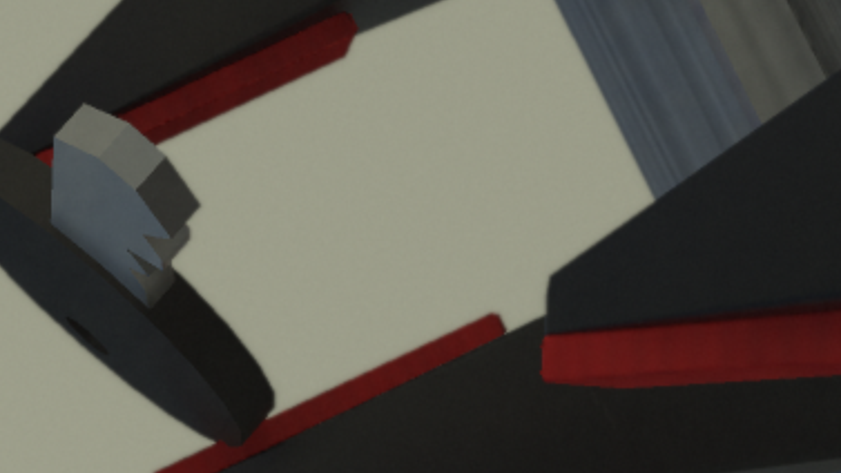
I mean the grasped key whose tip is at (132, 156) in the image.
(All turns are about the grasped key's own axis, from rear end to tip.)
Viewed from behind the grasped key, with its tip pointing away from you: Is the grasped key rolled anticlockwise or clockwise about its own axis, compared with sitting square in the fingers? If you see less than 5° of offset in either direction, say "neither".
Clockwise
